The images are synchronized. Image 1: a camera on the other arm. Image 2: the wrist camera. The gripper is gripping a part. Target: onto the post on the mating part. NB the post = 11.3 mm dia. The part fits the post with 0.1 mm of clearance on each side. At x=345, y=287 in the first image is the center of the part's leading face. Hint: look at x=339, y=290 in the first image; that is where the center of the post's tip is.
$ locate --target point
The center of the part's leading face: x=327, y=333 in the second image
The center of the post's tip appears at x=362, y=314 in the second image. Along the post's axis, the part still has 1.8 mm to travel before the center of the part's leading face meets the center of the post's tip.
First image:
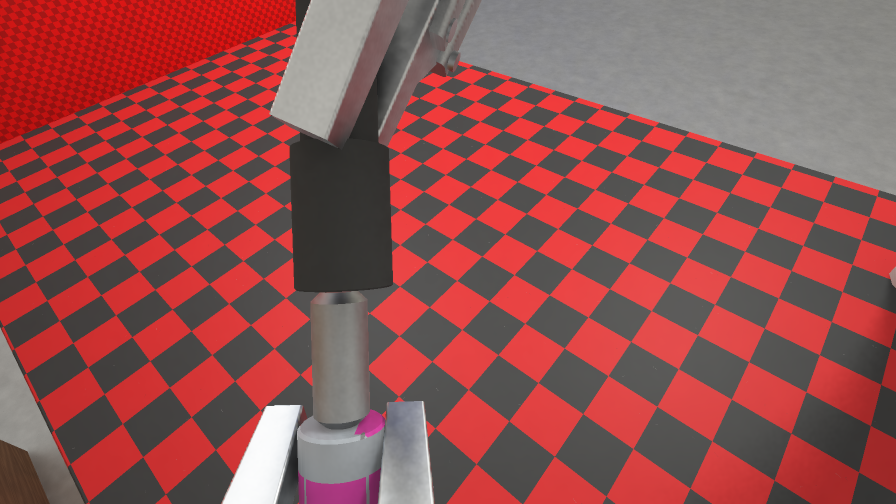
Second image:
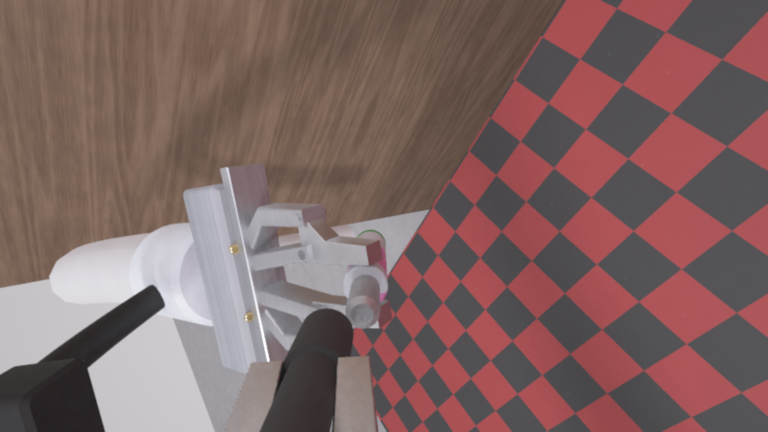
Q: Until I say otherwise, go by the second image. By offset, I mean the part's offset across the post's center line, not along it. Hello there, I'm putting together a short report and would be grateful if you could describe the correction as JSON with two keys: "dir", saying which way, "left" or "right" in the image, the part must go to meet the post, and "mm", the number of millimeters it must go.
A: {"dir": "right", "mm": 10}
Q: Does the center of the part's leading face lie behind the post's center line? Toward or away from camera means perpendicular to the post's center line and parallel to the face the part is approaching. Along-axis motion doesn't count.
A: yes
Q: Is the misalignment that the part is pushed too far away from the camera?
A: Yes
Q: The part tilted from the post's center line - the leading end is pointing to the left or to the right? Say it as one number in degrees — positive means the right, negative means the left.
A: 0.2
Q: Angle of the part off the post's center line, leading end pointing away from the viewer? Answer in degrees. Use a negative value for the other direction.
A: 0.4
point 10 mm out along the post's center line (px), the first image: x=337, y=241
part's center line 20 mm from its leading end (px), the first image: x=341, y=173
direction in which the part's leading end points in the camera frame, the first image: [0.03, 1.00, 0.01]
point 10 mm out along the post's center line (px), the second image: x=360, y=328
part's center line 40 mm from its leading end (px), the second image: x=300, y=418
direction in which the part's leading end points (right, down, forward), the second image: [-0.01, -0.14, 0.99]
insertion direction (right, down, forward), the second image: [-0.01, -0.14, 0.99]
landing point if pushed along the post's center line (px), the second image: x=327, y=330
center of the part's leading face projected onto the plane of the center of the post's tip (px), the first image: x=345, y=297
